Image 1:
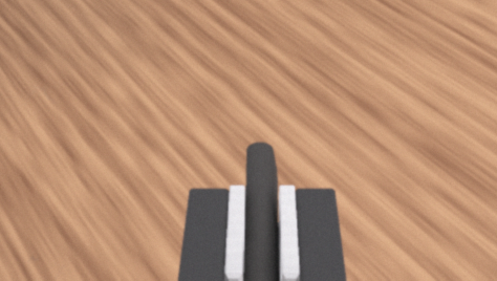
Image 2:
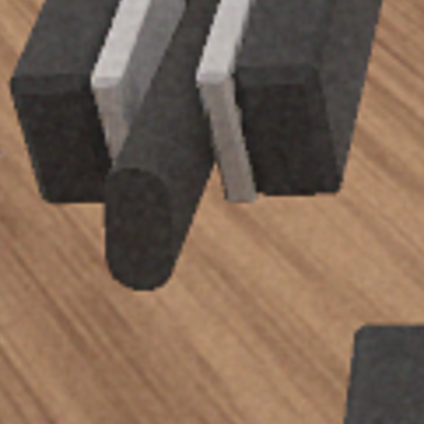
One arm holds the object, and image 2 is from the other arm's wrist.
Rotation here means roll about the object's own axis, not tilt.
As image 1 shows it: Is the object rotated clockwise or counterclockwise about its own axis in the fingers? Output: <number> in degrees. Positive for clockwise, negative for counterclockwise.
-7.6
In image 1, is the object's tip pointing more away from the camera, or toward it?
Away
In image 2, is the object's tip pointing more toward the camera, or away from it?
Toward
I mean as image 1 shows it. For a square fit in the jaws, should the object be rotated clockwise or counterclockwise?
Clockwise
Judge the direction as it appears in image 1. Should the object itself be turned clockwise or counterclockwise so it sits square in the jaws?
Clockwise
